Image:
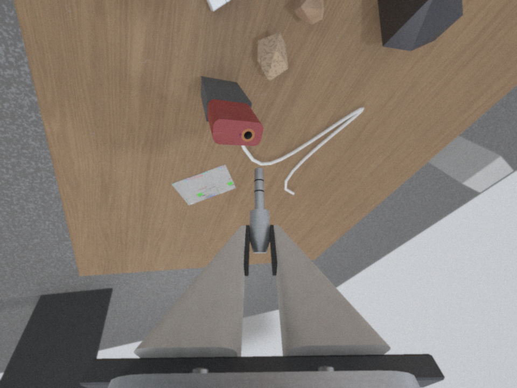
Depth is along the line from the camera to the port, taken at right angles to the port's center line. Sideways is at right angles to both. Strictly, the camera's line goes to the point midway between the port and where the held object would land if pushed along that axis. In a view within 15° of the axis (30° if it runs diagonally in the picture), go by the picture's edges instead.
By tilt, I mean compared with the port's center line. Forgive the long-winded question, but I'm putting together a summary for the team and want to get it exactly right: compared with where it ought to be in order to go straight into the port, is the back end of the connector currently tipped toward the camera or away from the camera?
Away
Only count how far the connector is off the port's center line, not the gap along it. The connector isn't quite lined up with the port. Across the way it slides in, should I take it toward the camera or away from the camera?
toward
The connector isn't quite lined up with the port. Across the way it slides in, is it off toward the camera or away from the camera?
away
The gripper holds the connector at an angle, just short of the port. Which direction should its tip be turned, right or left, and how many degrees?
Left, 22 degrees
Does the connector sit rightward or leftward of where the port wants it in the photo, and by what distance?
Leftward, 4 mm
